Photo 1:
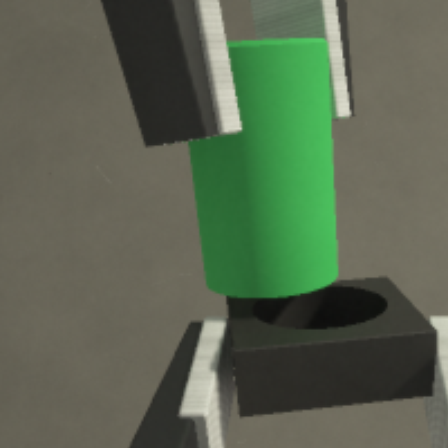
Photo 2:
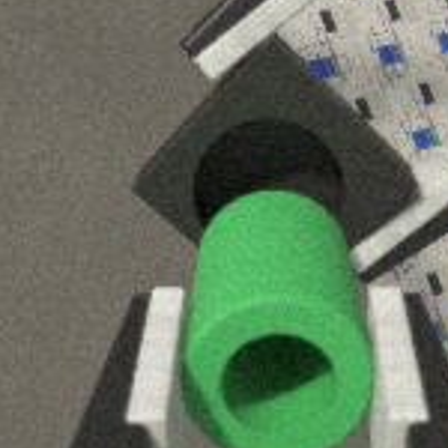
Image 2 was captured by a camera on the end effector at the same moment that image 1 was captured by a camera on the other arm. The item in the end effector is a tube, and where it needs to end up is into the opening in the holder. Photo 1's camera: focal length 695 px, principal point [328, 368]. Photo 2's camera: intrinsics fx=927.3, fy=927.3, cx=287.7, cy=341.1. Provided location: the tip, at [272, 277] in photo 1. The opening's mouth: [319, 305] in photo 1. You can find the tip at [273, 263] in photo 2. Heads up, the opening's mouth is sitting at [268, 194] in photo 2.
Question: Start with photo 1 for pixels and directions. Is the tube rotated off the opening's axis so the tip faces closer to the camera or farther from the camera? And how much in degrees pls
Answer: 1° farther
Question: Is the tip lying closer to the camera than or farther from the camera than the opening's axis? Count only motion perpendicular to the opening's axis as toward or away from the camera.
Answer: Farther
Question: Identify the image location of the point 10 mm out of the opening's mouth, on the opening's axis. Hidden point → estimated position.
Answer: [318, 269]
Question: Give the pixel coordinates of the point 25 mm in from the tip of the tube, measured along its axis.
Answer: [264, 185]
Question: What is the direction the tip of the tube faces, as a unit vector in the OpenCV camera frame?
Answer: [0.05, 0.91, 0.41]
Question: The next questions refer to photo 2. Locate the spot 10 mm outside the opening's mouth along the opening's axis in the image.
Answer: [268, 208]
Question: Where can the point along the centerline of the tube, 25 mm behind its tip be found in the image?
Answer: [275, 307]
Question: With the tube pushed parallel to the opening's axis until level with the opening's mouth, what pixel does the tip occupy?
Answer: [273, 253]
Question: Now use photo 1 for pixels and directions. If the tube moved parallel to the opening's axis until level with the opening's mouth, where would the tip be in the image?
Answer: [273, 297]
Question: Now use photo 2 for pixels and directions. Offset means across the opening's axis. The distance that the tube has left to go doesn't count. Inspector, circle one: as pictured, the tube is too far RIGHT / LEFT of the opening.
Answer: Right
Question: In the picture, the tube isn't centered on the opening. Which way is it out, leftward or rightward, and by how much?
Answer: Rightward, 1.4 mm
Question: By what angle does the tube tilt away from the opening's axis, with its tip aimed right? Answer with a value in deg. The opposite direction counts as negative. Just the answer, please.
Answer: -1
